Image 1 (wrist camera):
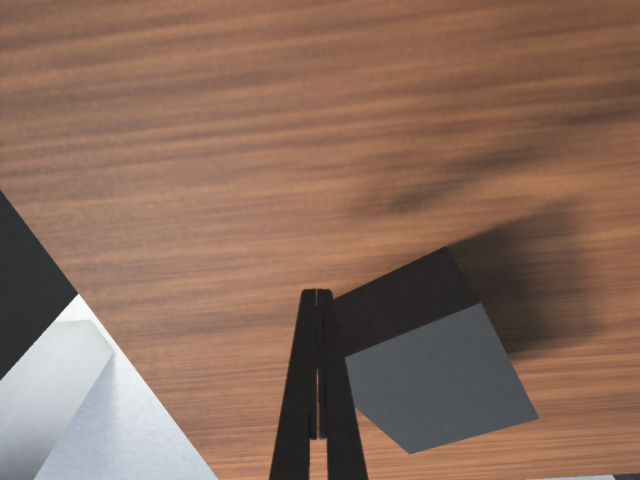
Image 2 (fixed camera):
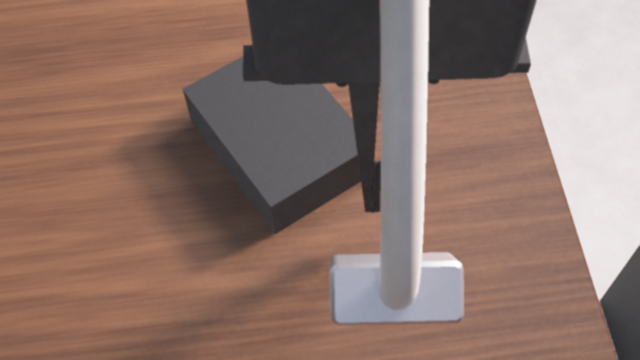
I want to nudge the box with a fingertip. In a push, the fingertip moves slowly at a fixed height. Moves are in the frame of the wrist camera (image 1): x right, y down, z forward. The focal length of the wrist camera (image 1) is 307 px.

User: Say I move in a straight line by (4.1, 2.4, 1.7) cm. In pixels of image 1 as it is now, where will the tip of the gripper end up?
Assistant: (424, 348)

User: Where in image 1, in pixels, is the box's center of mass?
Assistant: (425, 363)

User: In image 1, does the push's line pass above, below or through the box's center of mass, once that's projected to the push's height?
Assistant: Above it

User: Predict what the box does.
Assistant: It slides, and turns clockwise by about 10° (seen from above).

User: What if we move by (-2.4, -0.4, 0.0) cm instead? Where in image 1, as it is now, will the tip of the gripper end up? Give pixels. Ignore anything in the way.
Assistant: (242, 281)

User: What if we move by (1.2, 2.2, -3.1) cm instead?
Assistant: (369, 412)

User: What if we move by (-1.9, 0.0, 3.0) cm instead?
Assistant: (272, 280)
